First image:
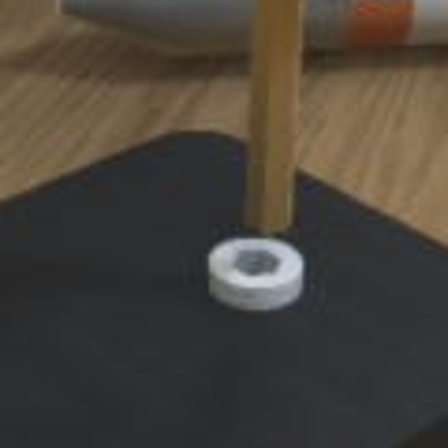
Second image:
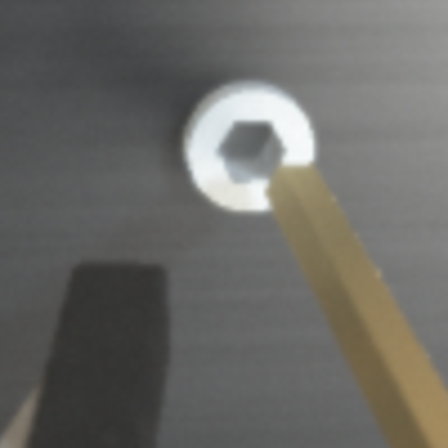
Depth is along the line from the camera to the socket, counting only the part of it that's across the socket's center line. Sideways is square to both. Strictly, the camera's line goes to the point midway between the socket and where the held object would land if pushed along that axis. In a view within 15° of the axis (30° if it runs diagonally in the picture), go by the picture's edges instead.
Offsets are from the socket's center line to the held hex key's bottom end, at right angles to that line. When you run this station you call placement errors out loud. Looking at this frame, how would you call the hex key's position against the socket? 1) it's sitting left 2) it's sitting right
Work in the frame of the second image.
2
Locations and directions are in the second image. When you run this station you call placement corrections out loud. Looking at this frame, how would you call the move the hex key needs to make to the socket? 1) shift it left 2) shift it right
1
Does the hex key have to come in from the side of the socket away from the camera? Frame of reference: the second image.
Yes
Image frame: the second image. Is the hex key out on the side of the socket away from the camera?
Yes
